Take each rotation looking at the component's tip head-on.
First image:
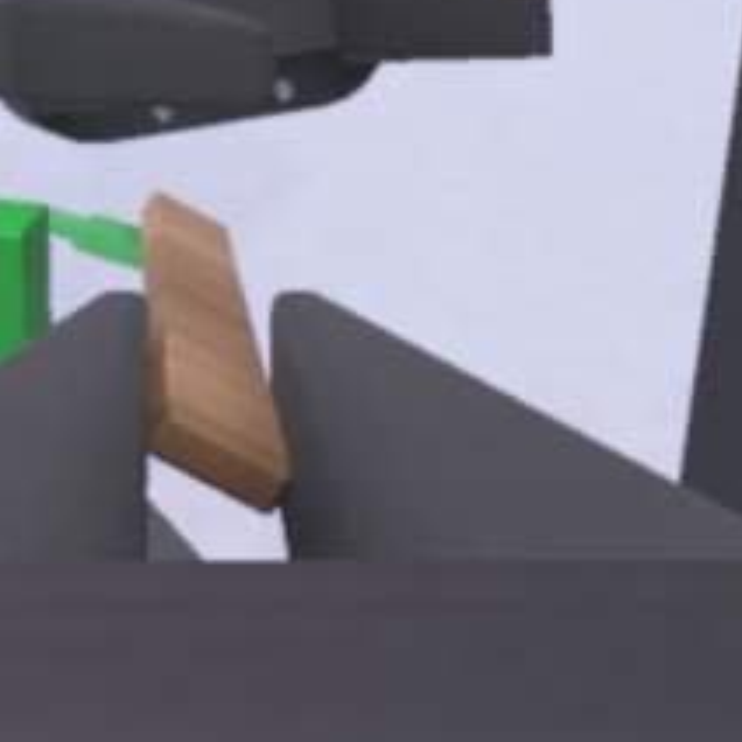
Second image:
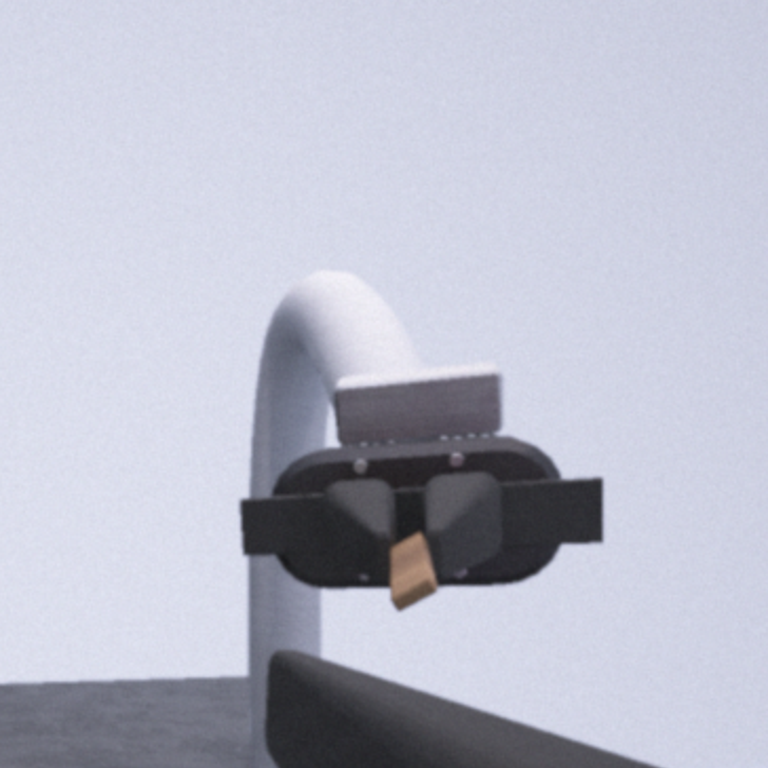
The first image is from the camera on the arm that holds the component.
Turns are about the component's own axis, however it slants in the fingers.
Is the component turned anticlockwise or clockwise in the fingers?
anticlockwise
